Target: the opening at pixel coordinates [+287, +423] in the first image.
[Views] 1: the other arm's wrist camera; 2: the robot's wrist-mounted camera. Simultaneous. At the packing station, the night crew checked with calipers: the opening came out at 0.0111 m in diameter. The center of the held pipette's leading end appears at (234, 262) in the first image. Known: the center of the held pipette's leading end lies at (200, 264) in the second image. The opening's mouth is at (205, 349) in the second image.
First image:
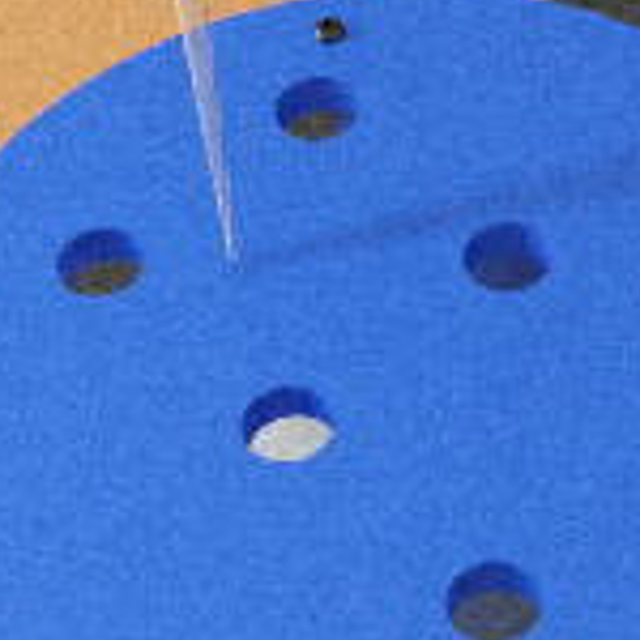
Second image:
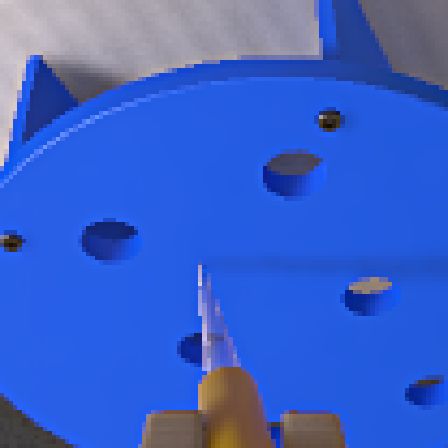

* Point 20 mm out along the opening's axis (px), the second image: (204, 432)
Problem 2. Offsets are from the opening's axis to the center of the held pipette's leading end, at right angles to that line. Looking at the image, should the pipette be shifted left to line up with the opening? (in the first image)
No
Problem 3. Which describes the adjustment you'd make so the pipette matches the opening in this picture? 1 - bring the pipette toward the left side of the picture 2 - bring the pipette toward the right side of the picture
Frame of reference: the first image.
2
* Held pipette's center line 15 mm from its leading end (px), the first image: (214, 139)
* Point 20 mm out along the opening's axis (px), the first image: (263, 308)
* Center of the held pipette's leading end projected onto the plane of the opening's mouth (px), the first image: (235, 264)
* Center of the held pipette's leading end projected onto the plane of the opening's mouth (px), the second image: (200, 263)
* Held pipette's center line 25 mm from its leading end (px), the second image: (211, 314)
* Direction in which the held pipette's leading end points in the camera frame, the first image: [0.10, 0.83, 0.54]
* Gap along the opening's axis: 0.4 mm
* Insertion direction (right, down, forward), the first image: [0.05, 0.46, 0.89]
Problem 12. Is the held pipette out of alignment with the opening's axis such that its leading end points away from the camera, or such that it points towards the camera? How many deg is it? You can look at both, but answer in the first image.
29° towards
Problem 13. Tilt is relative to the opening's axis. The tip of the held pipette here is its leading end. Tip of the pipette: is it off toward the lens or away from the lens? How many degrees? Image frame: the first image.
Toward the lens, 29°
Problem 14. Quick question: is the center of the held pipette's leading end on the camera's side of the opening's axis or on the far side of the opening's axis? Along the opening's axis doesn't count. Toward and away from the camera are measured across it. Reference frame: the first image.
Far side
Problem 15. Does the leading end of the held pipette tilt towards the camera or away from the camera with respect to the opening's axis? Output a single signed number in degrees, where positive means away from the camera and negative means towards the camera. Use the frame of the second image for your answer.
29
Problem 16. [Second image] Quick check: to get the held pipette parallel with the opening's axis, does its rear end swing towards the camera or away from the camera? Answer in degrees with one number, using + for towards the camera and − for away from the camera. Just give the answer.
-29
